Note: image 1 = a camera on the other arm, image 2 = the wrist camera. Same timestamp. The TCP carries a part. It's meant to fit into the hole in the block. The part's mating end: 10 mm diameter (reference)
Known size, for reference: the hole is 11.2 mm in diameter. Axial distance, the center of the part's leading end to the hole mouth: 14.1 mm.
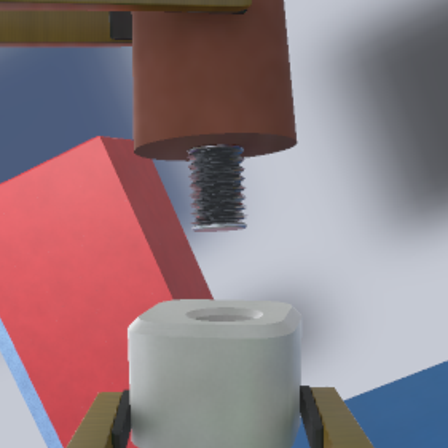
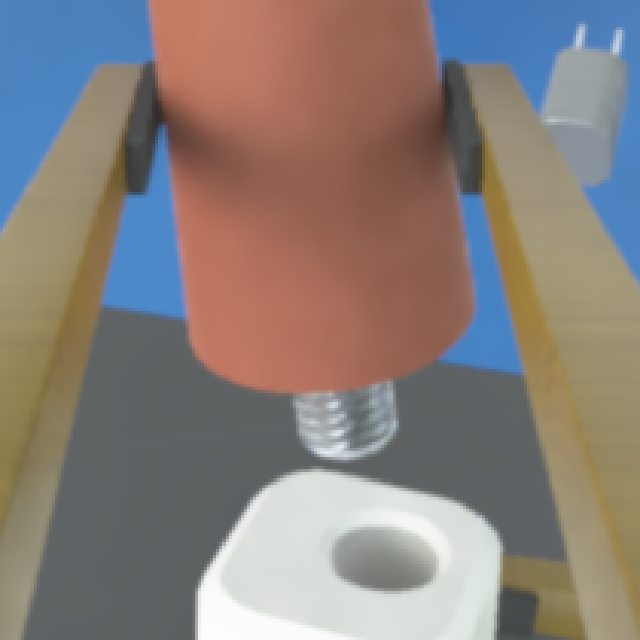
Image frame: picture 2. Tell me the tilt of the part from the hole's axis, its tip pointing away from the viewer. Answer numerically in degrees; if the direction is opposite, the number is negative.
1.9
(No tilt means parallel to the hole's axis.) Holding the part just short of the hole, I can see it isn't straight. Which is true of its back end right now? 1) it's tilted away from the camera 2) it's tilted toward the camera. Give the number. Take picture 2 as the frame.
2
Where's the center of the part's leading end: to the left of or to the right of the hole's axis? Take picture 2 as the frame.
Left
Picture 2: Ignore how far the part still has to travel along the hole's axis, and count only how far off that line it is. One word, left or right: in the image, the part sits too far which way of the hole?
left
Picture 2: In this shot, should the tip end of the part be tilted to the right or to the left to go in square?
It should be tilted to the left.
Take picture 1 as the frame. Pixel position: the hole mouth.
[224, 314]
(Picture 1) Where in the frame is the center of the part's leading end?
[219, 229]
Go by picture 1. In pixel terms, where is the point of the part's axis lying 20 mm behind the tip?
[213, 111]
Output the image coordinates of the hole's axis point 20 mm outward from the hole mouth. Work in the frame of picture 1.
[223, 195]
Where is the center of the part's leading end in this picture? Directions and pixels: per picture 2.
[348, 431]
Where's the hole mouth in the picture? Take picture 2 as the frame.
[385, 549]
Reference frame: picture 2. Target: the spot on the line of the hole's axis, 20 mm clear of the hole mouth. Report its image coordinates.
[393, 380]
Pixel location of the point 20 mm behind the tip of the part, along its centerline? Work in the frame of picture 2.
[323, 256]
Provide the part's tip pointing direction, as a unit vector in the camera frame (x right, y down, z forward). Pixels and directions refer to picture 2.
[0.14, 0.93, 0.35]
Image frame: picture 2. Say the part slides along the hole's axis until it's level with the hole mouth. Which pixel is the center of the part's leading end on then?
[343, 548]
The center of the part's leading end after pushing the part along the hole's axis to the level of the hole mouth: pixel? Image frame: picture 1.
[220, 309]
